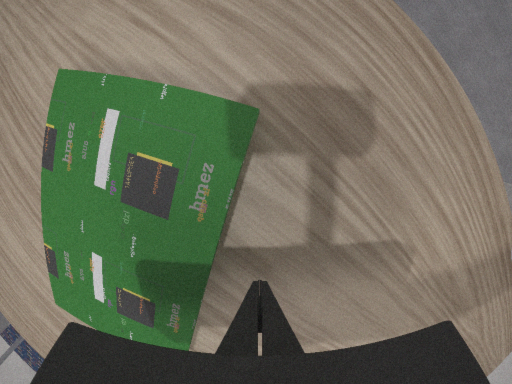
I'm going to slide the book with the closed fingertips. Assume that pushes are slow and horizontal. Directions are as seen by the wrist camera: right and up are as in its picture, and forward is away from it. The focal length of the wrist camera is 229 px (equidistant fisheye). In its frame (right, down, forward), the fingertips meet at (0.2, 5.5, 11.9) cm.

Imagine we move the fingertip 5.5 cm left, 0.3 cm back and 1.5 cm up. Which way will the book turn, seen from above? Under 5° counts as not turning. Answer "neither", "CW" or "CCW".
neither

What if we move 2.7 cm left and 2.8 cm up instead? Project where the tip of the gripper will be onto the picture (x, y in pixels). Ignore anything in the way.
(210, 241)

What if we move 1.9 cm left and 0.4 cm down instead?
(226, 295)

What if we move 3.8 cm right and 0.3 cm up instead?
(326, 282)

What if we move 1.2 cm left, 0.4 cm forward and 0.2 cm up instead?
(239, 284)

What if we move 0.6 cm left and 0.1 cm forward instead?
(248, 289)

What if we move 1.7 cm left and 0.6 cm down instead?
(230, 299)

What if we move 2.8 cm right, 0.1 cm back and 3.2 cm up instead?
(312, 233)
